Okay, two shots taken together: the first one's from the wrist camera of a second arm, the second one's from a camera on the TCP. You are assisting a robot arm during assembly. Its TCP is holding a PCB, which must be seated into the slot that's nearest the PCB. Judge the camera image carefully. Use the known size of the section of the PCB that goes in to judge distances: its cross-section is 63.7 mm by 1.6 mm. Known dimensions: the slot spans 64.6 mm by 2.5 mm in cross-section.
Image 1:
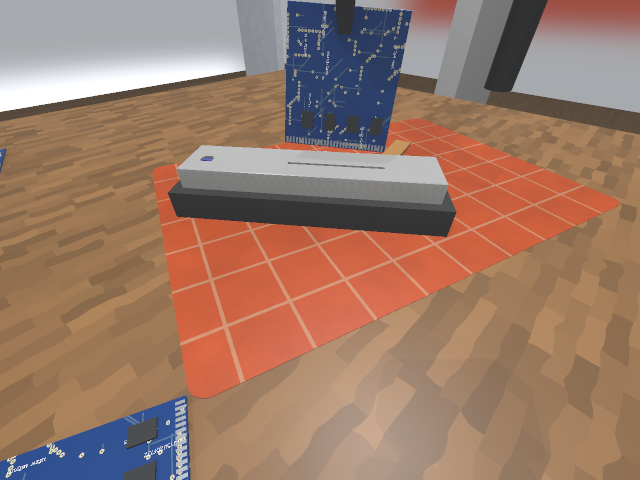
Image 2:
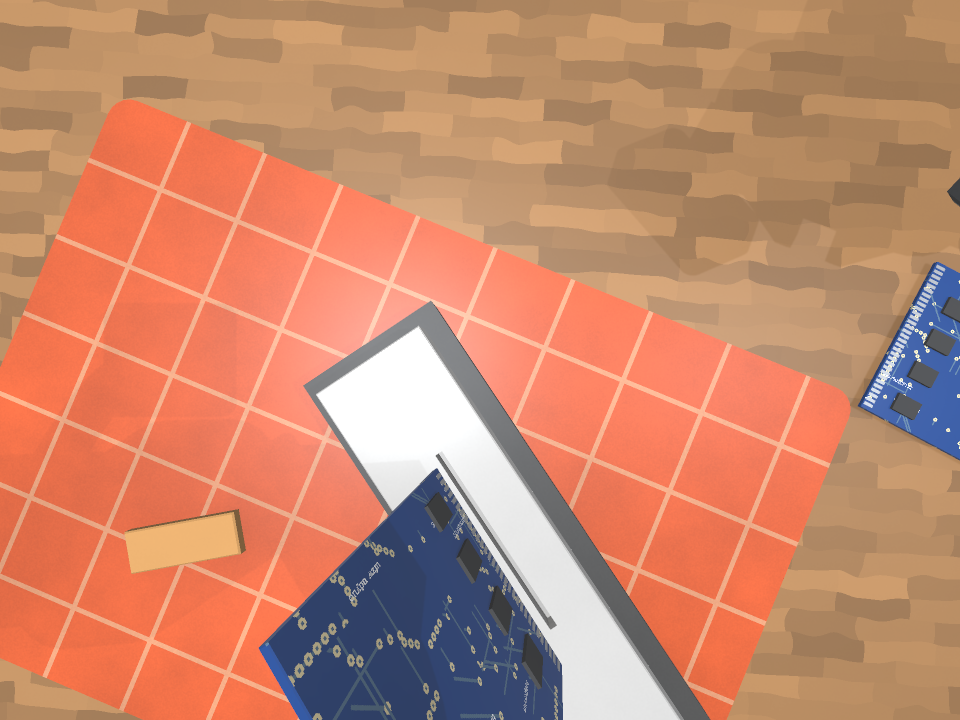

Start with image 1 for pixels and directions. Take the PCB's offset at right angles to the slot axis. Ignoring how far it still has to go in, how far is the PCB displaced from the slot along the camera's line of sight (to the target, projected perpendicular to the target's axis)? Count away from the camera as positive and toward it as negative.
+1.5 mm
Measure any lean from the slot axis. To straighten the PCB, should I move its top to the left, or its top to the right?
Top to the left
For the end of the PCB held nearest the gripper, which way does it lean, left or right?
right
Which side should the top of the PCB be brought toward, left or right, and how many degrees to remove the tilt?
Left, 4°
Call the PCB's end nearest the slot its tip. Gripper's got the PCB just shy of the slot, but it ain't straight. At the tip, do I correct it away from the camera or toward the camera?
Away
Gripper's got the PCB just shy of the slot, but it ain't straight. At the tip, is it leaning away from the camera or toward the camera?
Toward
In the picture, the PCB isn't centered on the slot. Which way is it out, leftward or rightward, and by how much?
Leftward, 1.4 mm
